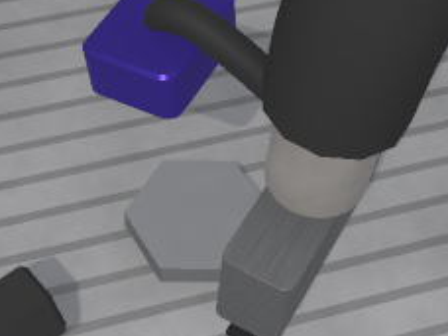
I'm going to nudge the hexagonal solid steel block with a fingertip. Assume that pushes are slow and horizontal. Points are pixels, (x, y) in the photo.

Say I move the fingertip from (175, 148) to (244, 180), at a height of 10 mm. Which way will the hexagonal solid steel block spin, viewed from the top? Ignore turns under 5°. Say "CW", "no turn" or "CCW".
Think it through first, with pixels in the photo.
In the photo, it goes mostly right.
The center of mass is at (198, 220).
The push's line passes above the center of mass.
Pushing right, above the center of mass, turns it clockwise.
Answer: CW
